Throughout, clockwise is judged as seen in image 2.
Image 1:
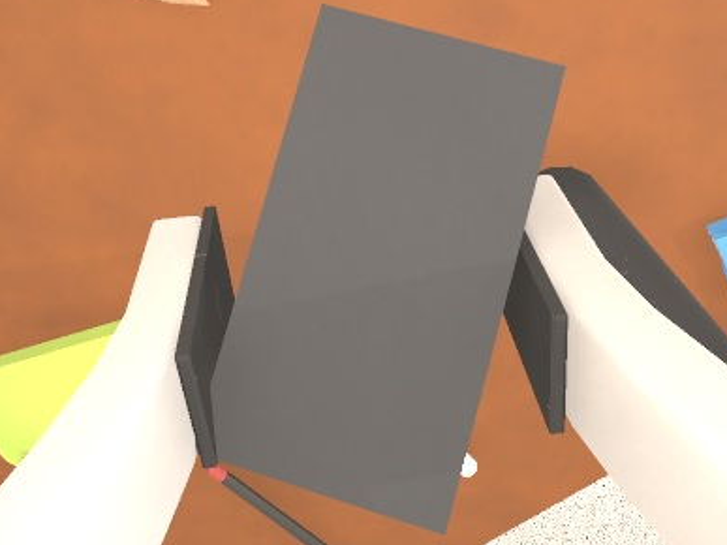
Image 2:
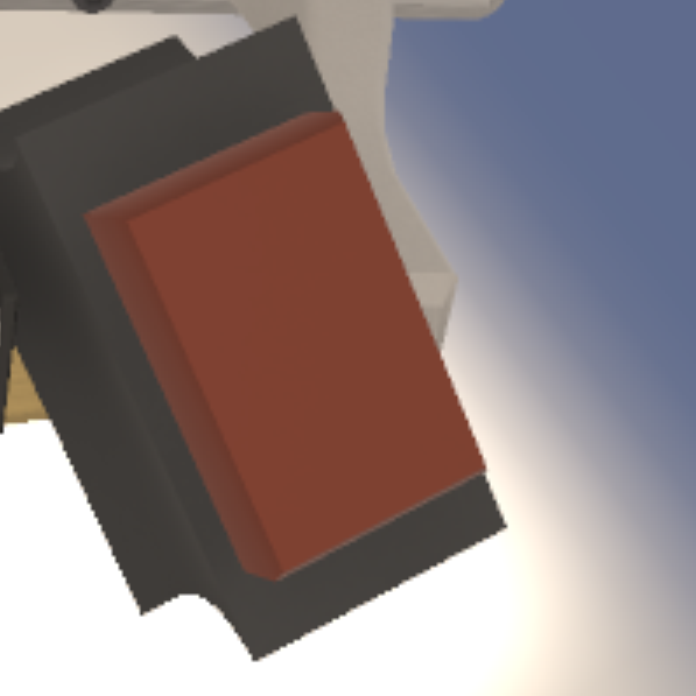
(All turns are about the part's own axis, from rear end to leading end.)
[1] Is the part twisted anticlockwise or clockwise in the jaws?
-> Anticlockwise
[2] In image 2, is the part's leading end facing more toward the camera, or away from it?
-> Toward
